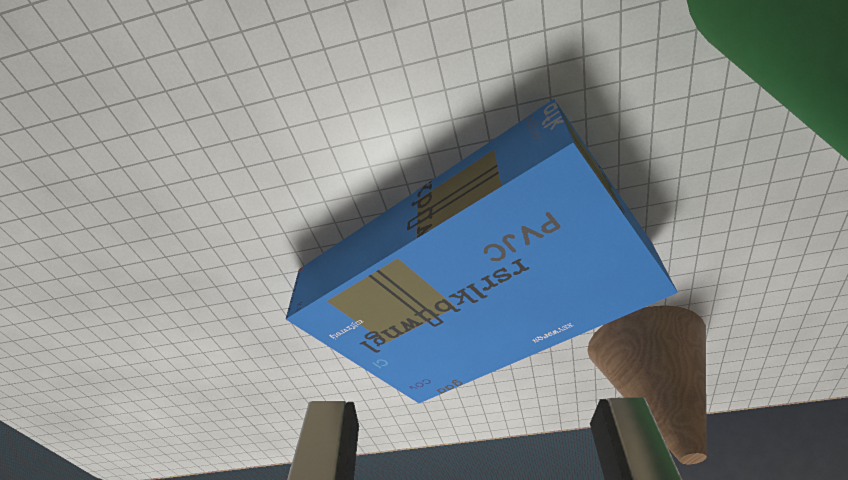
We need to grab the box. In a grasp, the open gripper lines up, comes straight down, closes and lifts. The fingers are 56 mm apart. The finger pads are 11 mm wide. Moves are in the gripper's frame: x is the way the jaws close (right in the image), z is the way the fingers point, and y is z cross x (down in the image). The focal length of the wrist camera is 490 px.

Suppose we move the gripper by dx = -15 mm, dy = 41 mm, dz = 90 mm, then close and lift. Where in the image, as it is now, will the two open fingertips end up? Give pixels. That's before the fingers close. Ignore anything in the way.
(355, 266) and (485, 264)

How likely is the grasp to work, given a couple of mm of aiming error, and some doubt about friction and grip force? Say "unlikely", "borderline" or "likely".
unlikely

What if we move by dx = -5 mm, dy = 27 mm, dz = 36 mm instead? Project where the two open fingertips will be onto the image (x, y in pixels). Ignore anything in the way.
(362, 351) and (533, 349)

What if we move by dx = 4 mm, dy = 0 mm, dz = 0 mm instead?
(373, 412) and (610, 410)
